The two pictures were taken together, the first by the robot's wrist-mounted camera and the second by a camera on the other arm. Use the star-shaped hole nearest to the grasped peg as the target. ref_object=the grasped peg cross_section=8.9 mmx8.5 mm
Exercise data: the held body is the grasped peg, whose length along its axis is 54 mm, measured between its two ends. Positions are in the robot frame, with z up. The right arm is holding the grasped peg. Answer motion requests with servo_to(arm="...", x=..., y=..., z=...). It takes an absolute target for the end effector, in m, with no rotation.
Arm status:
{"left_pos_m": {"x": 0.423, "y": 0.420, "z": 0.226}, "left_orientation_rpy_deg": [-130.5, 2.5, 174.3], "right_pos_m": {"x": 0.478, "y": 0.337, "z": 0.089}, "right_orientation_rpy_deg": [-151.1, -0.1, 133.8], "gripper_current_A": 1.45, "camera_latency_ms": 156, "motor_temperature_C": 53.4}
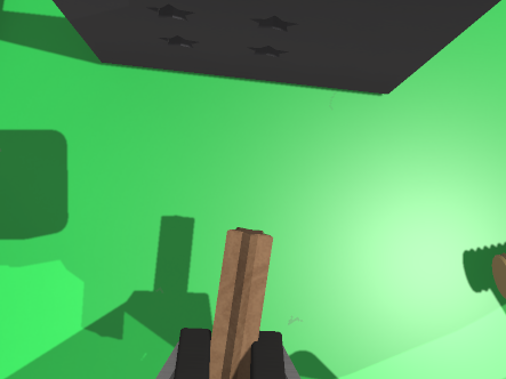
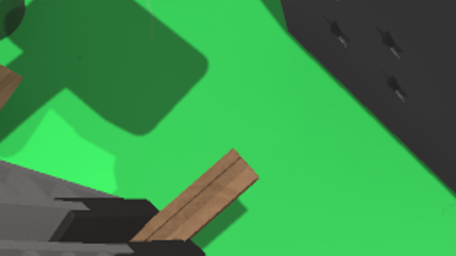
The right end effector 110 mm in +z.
servo_to(arm="right", x=0.478, y=0.337, z=0.199)
